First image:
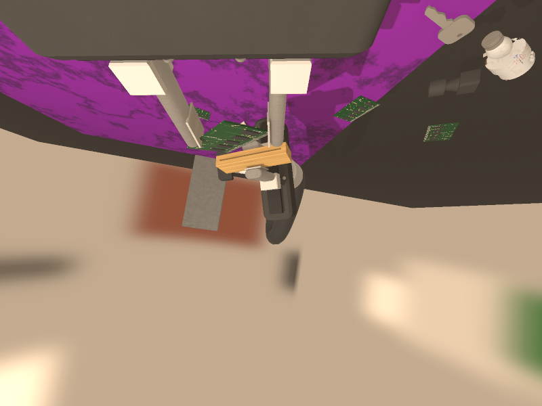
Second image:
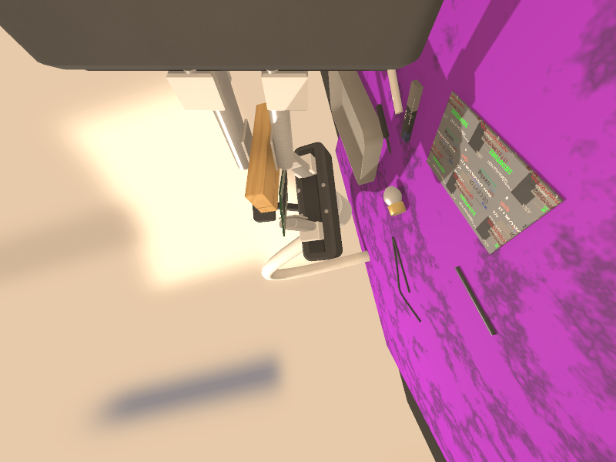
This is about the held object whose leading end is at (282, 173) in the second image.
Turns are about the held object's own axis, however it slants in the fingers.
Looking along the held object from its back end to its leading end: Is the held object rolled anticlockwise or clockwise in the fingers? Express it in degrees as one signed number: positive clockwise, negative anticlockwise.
-6

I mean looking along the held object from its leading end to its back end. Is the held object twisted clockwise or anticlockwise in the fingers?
clockwise

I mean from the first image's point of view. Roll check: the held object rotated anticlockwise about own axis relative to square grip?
yes
